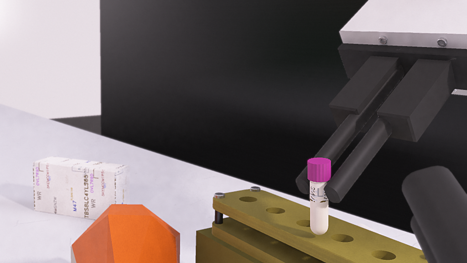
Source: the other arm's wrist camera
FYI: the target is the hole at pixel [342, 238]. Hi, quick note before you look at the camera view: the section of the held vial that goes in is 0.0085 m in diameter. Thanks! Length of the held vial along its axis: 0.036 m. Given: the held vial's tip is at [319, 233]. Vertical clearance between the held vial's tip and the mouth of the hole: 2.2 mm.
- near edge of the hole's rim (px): [342, 242]
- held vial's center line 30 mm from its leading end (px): [319, 173]
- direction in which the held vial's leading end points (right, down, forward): [0.04, 0.97, 0.26]
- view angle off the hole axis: 69.9 degrees
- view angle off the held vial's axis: 65.0 degrees
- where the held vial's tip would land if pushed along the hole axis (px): [318, 238]
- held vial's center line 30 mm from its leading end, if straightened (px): [323, 172]

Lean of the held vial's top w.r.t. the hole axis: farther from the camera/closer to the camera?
closer

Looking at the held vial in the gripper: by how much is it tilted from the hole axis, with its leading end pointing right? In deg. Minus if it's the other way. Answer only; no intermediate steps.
3.3

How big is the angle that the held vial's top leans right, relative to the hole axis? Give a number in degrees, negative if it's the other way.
-3.3

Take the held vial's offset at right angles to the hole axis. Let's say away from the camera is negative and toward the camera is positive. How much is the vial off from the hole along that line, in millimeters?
+4 mm

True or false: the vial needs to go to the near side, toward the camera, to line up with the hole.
False
